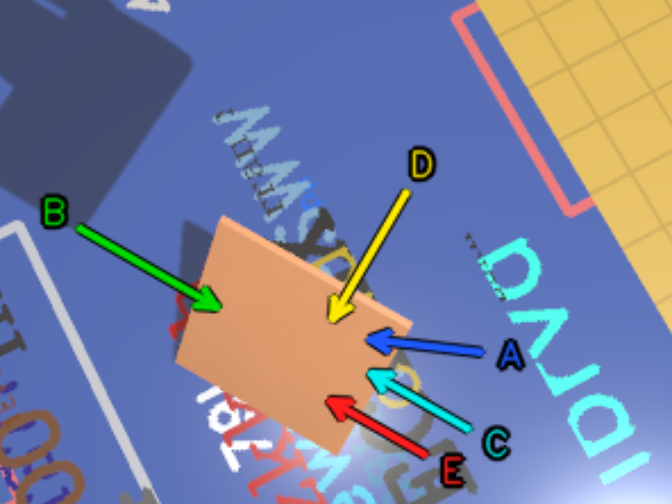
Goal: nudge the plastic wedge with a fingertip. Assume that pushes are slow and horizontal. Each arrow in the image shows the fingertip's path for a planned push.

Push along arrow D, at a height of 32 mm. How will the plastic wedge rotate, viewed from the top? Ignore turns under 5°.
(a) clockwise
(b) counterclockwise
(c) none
a
